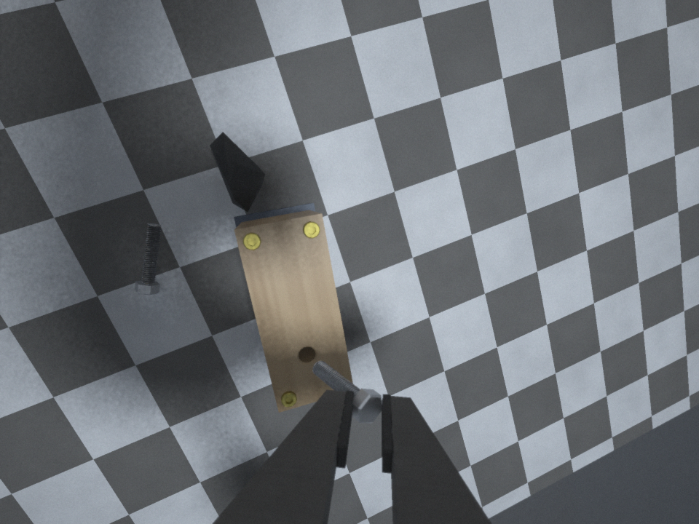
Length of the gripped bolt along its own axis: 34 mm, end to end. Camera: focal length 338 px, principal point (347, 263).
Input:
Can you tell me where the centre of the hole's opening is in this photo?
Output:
(307, 355)

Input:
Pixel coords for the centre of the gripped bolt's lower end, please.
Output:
(318, 367)

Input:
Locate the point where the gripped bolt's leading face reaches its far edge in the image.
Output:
(320, 373)

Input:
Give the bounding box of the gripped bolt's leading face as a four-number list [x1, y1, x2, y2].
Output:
[312, 360, 325, 374]

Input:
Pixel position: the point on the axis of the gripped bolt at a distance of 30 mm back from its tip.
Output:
(365, 404)

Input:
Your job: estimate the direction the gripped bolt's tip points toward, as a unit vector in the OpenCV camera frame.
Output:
[-0.57, -0.15, 0.81]

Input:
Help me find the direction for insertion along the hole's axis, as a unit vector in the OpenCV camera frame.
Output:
[-0.23, -0.19, 0.95]

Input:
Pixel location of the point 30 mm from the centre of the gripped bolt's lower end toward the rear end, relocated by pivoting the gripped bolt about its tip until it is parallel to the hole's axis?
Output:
(333, 413)

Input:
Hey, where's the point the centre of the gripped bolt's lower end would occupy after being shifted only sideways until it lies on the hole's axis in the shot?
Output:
(310, 367)

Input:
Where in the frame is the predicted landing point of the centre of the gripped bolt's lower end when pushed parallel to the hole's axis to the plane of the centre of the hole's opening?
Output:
(315, 355)

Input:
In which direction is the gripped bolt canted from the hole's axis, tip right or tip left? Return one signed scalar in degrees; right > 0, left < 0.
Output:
-20.7

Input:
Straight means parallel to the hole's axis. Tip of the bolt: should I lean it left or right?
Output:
Right.
